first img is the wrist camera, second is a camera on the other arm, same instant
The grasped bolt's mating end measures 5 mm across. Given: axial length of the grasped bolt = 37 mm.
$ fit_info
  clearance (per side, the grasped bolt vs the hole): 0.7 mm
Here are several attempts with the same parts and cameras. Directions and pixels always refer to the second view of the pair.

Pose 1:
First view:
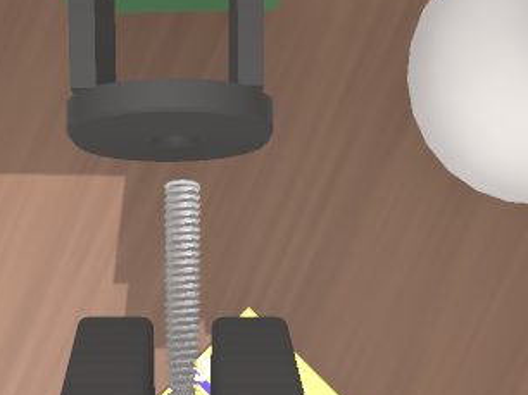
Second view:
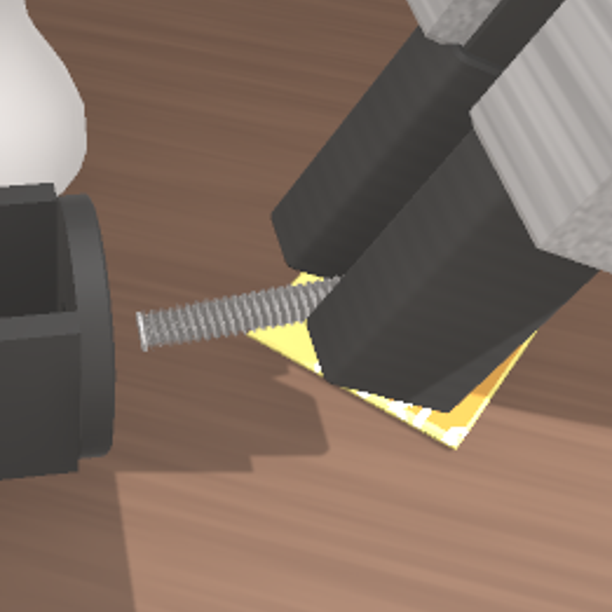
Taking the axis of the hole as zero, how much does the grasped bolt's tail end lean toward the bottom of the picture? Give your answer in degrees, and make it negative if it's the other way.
-4.7
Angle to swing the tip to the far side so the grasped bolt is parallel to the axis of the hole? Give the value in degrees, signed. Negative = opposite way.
-6.3
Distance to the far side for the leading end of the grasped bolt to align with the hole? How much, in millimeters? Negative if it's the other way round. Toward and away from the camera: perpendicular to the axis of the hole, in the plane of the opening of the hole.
-3
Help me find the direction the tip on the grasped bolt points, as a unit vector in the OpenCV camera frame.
[-0.98, 0.18, 0.00]

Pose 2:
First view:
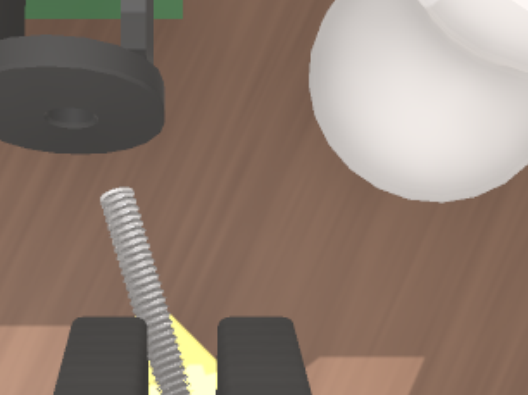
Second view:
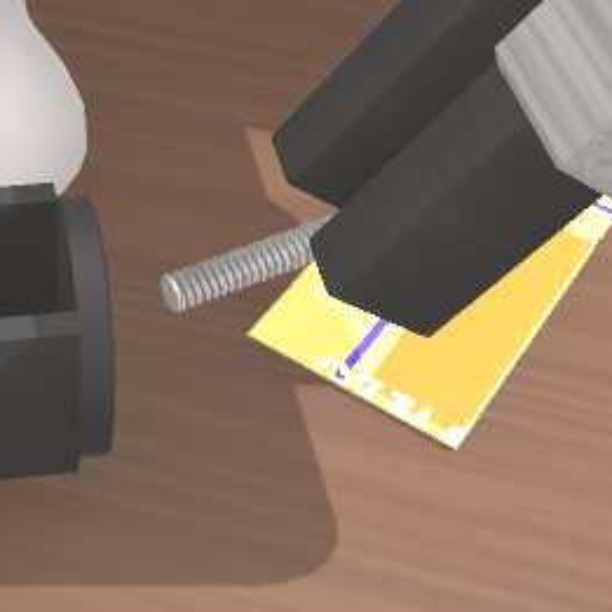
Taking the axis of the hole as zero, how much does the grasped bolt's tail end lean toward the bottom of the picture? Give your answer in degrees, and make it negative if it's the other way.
-14.2
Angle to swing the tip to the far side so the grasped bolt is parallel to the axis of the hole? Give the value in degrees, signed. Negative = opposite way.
+9.1
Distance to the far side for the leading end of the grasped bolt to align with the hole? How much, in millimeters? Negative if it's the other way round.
-6
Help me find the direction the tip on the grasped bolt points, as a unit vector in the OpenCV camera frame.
[-0.91, 0.33, -0.26]

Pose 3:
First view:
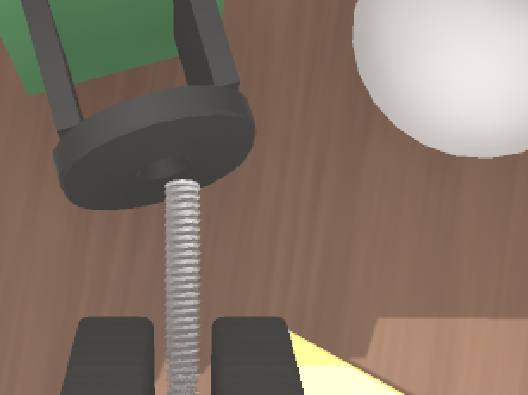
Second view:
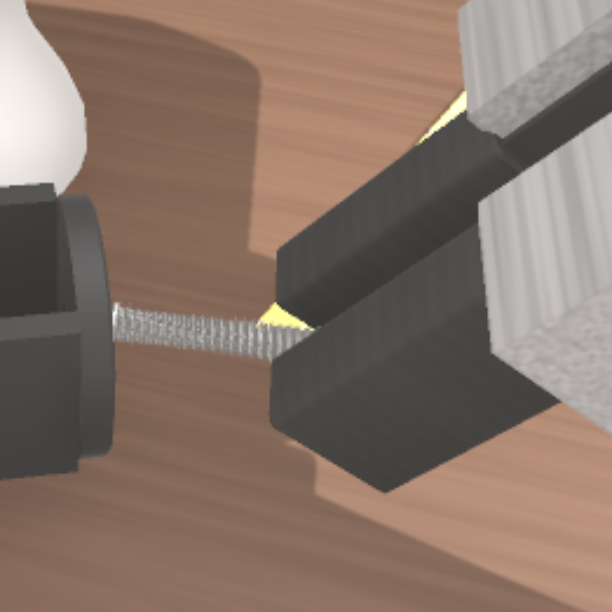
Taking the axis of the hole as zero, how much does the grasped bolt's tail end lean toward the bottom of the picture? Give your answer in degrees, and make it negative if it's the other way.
+12.5
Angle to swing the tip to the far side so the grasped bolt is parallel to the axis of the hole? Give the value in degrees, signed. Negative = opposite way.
-9.6
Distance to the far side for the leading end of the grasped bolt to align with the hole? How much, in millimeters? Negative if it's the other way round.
-3
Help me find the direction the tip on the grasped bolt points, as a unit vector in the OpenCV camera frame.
[-0.99, -0.12, 0.05]

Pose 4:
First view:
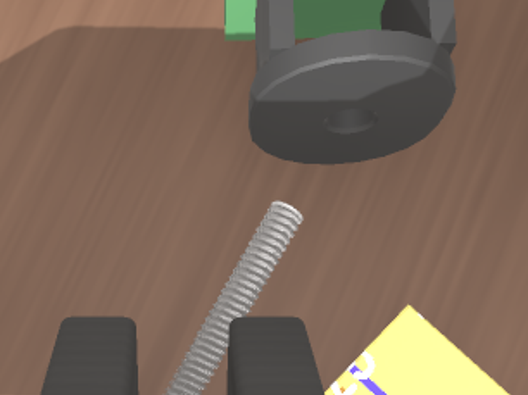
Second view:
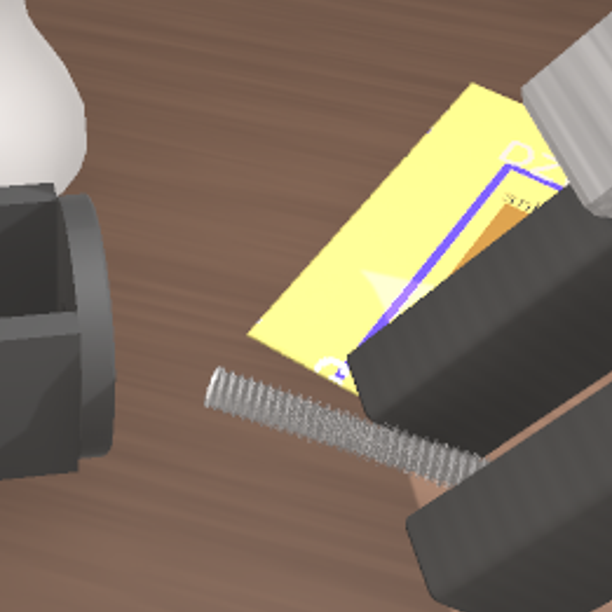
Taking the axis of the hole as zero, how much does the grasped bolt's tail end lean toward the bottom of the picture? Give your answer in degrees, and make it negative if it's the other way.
+23.8
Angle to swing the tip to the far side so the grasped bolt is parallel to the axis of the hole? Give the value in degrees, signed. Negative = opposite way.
-19.9
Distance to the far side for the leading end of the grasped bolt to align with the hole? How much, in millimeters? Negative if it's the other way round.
+4
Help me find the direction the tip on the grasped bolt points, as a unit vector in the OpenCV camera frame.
[-0.92, -0.31, 0.23]
